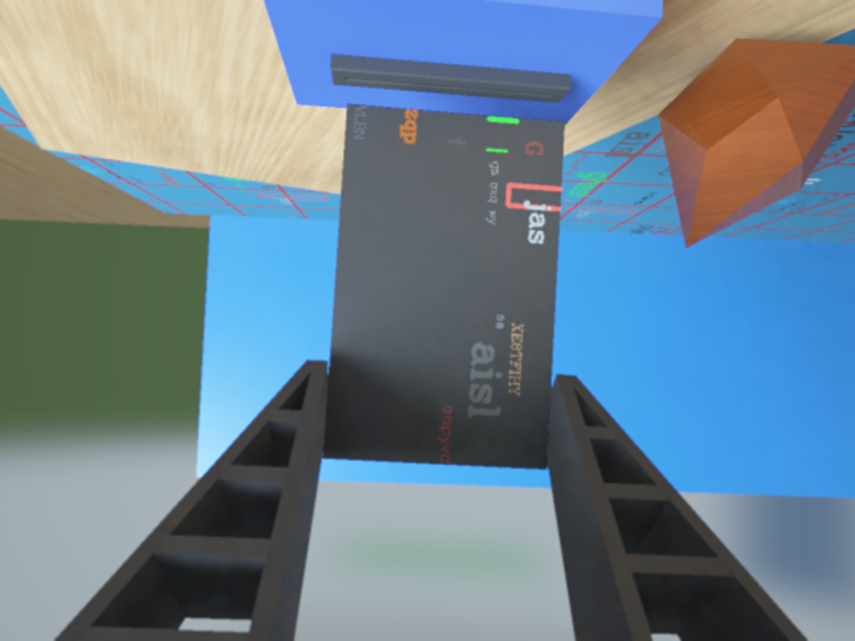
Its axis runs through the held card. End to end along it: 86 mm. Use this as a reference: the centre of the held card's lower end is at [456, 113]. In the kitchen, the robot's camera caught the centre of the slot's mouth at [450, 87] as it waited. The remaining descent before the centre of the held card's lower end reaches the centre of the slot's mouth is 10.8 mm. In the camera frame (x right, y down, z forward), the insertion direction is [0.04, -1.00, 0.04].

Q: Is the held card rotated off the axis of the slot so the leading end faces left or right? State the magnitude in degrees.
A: right, 1°
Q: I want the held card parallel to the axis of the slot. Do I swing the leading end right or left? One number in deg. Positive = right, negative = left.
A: -1
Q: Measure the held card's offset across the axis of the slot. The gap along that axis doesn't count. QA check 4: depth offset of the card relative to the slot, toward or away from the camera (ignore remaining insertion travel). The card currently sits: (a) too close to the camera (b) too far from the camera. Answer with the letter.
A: a
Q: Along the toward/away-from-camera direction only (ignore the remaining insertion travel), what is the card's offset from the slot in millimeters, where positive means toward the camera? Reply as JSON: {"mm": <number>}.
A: {"mm": 10}
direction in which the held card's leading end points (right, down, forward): [0.06, -1.00, 0.04]
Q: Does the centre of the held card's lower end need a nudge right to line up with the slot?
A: no
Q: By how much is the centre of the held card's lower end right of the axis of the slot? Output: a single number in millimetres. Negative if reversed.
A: +2
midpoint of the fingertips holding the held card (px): [439, 392]
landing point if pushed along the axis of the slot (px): [458, 70]
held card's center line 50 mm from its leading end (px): [444, 315]
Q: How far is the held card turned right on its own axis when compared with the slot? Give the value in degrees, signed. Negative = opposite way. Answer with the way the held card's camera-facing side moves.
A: -2
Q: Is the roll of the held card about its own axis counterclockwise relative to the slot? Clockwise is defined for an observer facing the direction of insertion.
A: yes
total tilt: 1°
